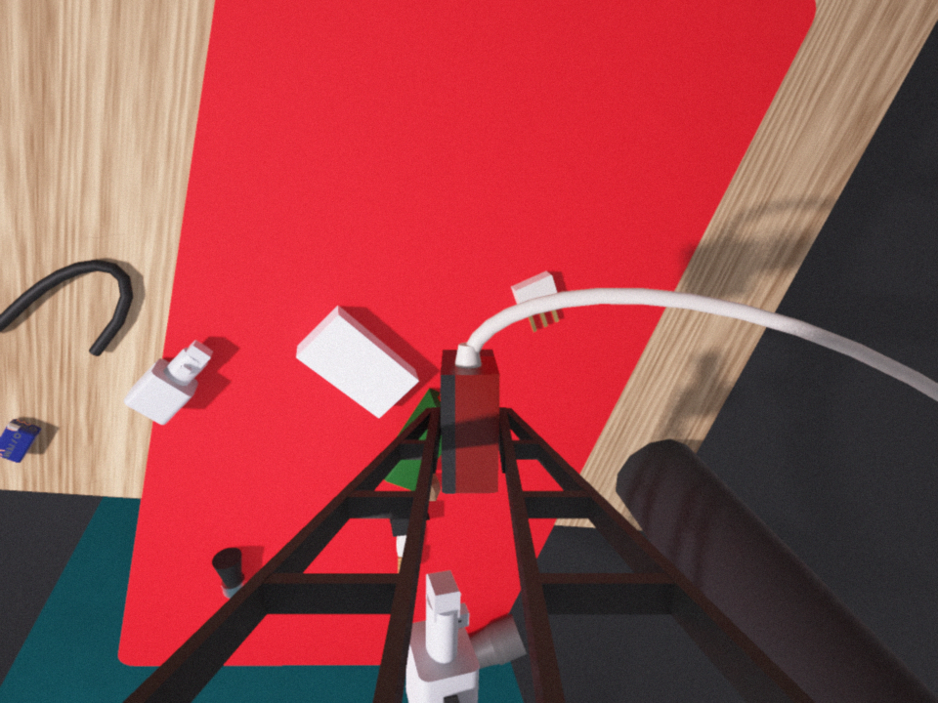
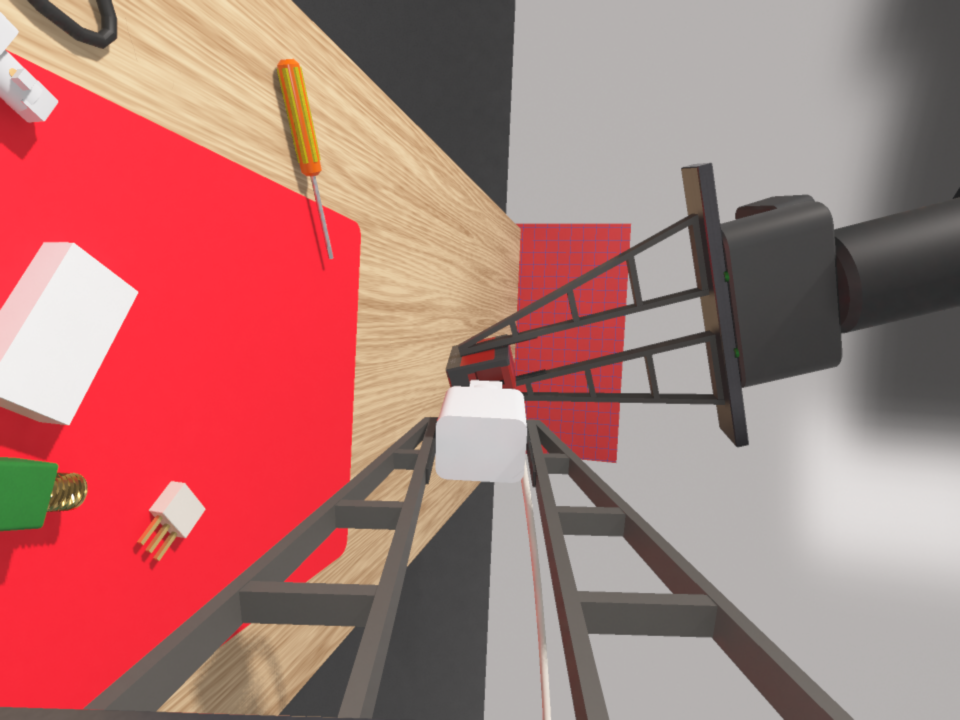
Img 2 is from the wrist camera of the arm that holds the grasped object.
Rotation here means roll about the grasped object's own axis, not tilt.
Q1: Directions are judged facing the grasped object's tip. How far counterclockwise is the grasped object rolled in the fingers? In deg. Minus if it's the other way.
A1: 1
